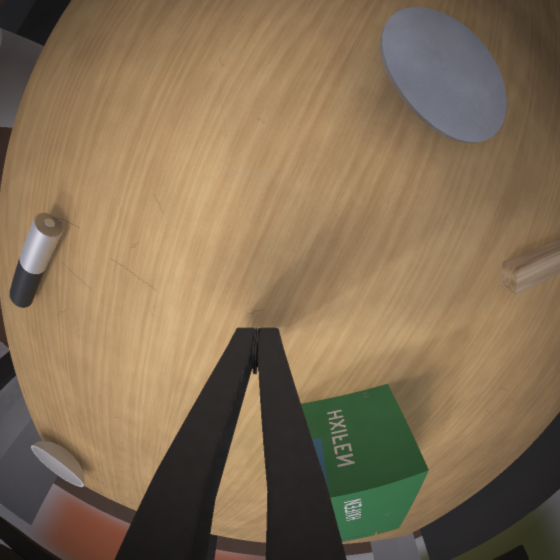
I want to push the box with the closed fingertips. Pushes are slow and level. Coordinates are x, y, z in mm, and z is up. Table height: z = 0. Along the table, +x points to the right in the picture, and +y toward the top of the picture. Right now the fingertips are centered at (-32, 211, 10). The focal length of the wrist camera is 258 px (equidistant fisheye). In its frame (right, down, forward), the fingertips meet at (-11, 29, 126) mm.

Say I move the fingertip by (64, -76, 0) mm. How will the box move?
It slides, and turns clockwise by about 15° (seen from above).
